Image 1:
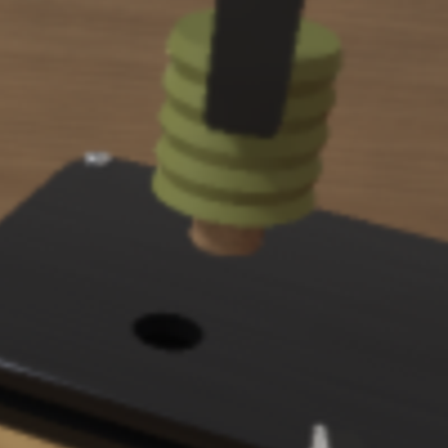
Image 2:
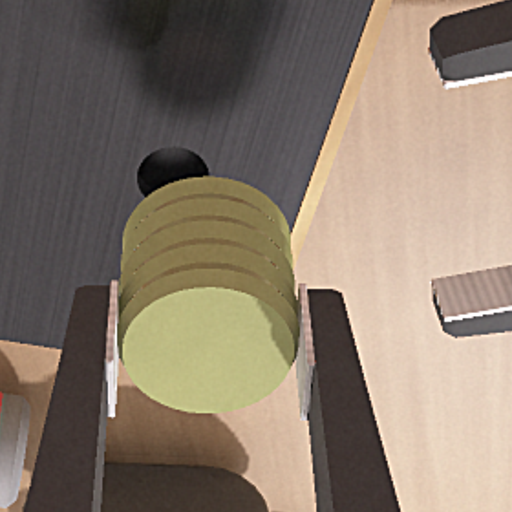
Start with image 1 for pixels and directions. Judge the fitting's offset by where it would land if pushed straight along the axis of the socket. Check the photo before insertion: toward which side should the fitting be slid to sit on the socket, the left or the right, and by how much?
The left, 6.4 mm
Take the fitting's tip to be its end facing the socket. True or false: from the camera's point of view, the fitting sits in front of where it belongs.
True
